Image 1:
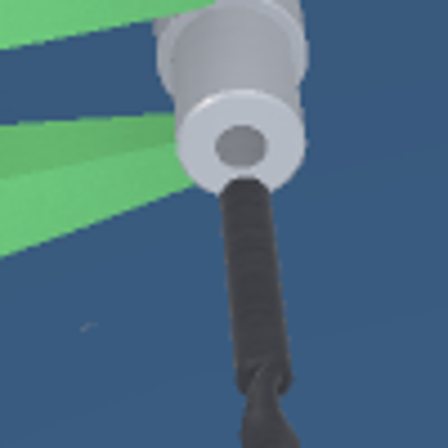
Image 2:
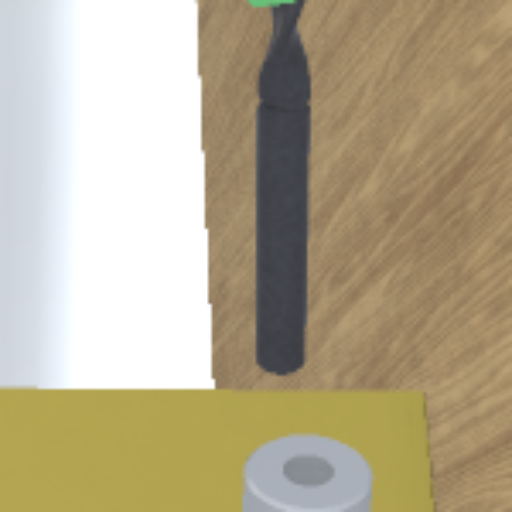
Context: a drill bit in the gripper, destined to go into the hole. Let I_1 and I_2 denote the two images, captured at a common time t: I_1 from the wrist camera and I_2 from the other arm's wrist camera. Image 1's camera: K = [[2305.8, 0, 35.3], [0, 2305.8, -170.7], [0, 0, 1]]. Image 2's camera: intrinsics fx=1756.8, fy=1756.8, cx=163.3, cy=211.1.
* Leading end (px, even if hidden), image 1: x=244, y=195
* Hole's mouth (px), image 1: x=241, y=146
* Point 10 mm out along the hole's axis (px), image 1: x=247, y=206
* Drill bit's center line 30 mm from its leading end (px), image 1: x=266, y=402
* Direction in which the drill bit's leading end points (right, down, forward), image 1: [0.02, -0.41, 0.91]
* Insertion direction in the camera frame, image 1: [0.02, -0.44, 0.90]
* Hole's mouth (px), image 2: x=308, y=470
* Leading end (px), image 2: x=280, y=363
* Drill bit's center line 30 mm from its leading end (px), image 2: x=284, y=75
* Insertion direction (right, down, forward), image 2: [-0.01, 0.88, 0.48]
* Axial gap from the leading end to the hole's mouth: 13 mm
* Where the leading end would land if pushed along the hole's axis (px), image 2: x=275, y=472
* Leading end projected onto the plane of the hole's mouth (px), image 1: x=237, y=119
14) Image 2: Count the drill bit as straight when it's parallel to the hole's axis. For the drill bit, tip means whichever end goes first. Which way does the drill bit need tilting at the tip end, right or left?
Left
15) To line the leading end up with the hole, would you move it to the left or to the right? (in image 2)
Right
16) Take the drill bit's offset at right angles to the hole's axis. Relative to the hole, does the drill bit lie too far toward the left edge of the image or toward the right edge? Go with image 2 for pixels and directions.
It lies too far toward the left edge.
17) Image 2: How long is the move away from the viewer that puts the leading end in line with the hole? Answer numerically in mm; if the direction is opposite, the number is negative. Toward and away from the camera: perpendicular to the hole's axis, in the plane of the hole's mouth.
1
